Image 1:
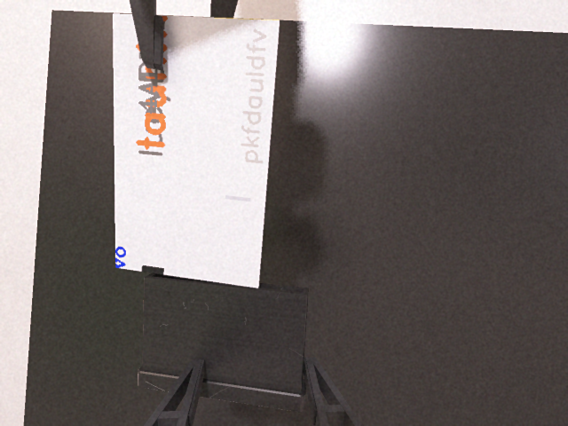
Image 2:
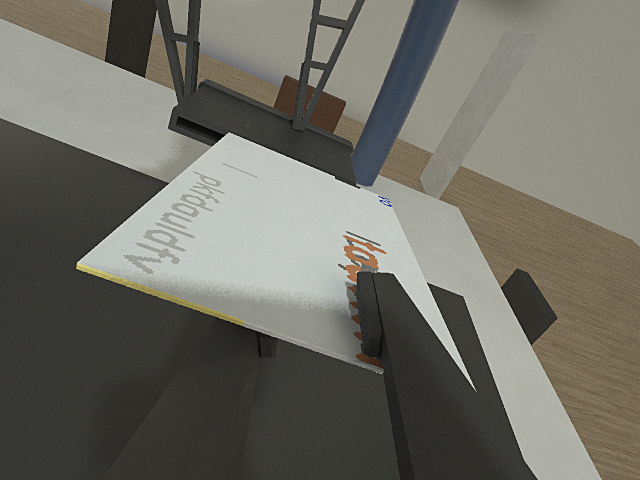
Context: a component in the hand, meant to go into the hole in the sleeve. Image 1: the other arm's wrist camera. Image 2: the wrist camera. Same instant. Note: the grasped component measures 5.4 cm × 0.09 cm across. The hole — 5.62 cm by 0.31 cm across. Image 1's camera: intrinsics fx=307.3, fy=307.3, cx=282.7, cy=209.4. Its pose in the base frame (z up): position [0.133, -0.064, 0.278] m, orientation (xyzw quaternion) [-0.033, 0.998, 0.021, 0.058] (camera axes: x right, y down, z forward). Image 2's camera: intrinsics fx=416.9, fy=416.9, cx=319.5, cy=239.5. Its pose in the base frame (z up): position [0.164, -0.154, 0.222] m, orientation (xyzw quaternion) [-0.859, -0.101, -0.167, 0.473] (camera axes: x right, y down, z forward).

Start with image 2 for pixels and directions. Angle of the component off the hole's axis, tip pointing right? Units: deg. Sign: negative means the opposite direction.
1
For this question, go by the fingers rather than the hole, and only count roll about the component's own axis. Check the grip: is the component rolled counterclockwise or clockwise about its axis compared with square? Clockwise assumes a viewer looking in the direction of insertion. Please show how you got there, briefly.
Across its tip, its midline runs from (232, 135) to (384, 198)
Square in the fingers, that would run from (229, 167) to (392, 168)
So it's rolled about 23° clockwise
Answer: Clockwise
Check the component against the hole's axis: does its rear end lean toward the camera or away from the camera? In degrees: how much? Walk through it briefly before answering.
If it were straight, the component would be seen about 20° from end-on
It's seen about 14° from end-on
Its rear end leans 20 - 14 = 6° toward the camera, so its tip points away from the camera
Answer: Toward, 6 deg
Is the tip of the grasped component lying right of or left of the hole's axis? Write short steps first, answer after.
Tip at (310, 168), hole at (265, 156)
Gap along the axis ≈ 1.3 mm
Pushed straight in, it lands at (310, 166)
Its miss has a component of 46.5 px right
Scale that way ≈ 3.21 px/mm
Offset = 46.5 / 3.21 = 14.5 mm
Answer: Right
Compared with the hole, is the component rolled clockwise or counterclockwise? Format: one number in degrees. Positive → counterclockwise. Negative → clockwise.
0
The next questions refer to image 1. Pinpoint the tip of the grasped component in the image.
(185, 277)
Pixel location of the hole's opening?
(225, 282)
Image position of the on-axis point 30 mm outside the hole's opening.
(229, 200)
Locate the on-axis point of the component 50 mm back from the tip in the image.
(190, 135)
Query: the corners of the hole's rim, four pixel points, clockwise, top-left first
(151, 276), (156, 274), (303, 289), (302, 292)
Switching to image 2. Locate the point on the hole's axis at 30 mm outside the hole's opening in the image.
(251, 196)
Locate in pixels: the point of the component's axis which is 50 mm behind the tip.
(304, 230)
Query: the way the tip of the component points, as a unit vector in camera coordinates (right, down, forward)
[0.00, -0.41, 0.91]
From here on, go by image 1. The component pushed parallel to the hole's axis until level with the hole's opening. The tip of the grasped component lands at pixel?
(185, 281)
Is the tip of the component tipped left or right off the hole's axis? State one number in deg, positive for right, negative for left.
0
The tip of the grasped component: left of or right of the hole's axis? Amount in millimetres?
Left, 14.3 mm
